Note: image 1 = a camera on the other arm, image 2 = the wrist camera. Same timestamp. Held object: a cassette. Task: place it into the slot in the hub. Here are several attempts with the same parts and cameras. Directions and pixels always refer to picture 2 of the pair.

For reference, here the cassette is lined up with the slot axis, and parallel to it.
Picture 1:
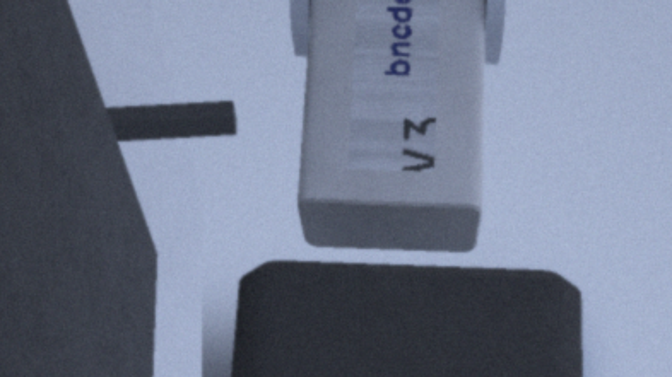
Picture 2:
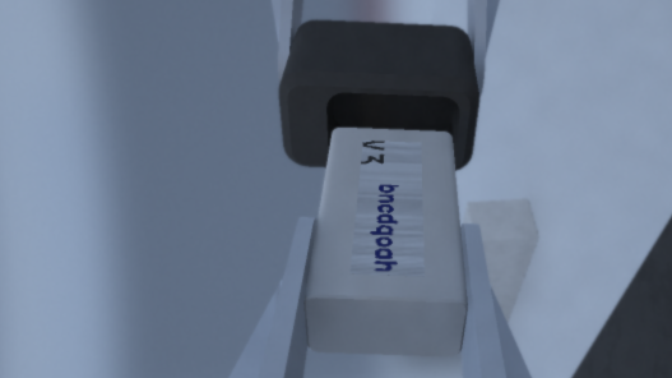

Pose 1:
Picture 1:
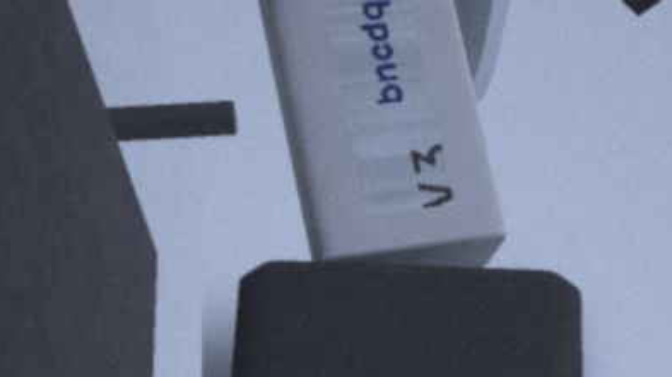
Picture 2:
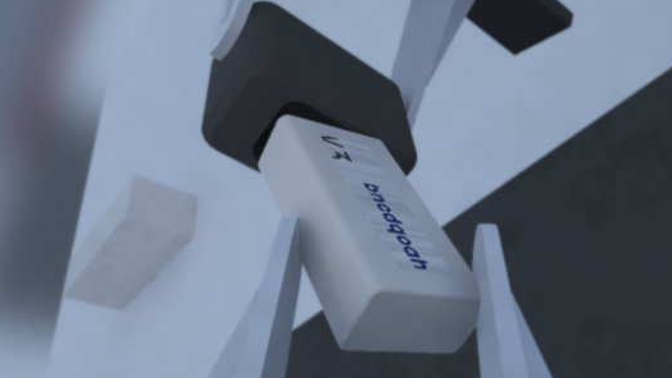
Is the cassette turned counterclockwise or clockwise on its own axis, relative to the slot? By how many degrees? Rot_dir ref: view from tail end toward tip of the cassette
Counterclockwise, 8°
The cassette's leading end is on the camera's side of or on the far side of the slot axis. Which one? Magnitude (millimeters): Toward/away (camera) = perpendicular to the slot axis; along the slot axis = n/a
Camera's side, 4 mm
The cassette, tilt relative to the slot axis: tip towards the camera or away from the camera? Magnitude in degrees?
Towards, 3°
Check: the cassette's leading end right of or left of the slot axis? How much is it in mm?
Left, 1 mm
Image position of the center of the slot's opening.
(326, 158)
